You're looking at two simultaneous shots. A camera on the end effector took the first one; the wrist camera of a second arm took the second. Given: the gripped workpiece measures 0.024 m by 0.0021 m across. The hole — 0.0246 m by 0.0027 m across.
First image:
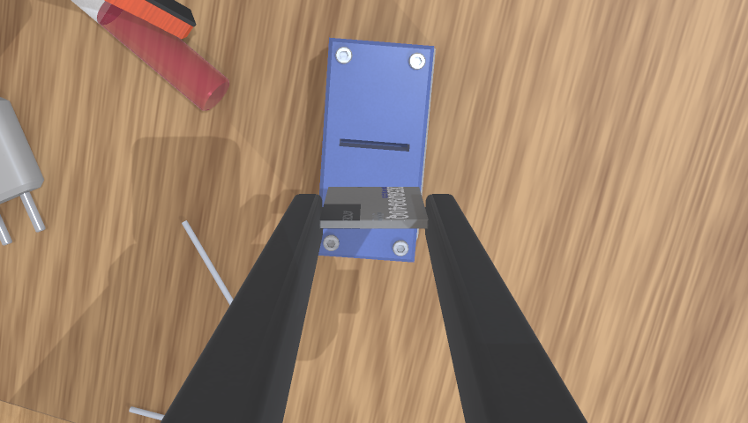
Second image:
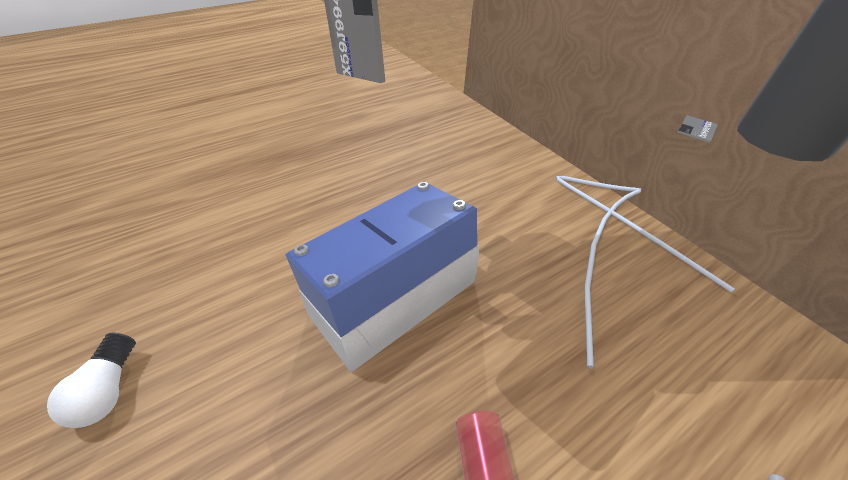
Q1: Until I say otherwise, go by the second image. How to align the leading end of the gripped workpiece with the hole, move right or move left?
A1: Left
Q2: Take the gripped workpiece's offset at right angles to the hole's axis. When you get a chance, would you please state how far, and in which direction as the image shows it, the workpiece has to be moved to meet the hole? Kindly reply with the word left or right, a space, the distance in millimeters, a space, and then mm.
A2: left 4.9 mm
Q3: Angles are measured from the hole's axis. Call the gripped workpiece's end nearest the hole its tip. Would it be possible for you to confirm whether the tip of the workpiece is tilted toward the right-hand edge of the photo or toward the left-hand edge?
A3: It is tilted toward the left-hand edge.
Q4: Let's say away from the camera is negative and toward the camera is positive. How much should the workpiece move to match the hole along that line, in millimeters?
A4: +2.4 mm
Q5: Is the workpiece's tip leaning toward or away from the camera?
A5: It's leaning toward the camera.
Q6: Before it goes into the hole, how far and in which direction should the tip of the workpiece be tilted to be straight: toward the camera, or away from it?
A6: 2° away from the camera
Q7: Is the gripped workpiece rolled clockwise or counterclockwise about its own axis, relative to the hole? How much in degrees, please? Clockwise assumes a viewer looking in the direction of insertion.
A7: Counterclockwise, 4°
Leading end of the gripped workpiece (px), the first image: (373, 190)
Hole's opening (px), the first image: (374, 145)
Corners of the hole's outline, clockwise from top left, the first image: (339, 138), (409, 144), (409, 151), (339, 146)
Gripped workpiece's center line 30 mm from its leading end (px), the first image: (374, 221)
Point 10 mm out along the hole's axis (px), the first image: (374, 148)
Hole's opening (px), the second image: (377, 231)
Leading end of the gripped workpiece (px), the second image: (359, 77)
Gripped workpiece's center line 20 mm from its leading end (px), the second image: (350, 6)
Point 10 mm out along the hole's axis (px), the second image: (373, 211)
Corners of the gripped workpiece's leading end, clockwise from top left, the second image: (336, 73), (341, 72), (385, 82), (380, 83)
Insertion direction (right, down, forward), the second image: [0.10, 0.78, 0.62]
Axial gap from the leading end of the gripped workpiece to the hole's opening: 61.2 mm
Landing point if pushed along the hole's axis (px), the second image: (388, 225)
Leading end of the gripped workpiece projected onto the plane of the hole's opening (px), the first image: (372, 160)
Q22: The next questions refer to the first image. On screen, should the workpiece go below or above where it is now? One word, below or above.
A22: above
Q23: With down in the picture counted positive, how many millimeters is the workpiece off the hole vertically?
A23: 5.4 mm
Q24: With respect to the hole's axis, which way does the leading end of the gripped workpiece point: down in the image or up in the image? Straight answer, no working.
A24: Up
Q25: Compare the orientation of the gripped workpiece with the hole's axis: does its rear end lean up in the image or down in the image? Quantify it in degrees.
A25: Down, 4°
